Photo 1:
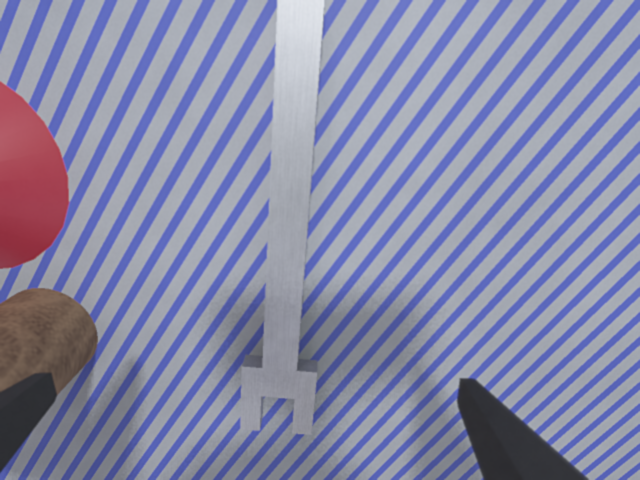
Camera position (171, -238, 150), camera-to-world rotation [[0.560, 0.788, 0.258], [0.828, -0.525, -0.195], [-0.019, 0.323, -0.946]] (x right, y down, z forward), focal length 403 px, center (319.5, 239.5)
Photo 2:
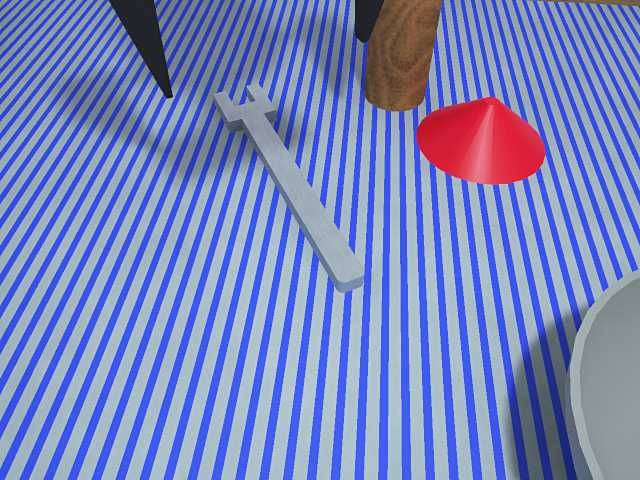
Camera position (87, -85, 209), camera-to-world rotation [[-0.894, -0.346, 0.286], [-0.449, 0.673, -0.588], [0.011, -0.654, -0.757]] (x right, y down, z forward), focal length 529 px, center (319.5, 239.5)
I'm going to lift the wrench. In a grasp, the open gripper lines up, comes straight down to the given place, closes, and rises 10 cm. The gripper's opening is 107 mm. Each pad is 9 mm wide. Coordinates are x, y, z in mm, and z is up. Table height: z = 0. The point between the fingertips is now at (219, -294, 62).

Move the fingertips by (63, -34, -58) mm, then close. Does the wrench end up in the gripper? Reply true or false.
true

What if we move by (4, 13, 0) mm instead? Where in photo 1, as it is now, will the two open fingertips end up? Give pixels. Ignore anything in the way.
(100, 372) and (510, 377)

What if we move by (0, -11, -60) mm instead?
(128, 300) and (388, 303)

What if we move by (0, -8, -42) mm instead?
(112, 319) and (403, 322)

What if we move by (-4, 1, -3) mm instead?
(52, 365) and (449, 370)

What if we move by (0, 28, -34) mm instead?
(178, 278) and (503, 281)
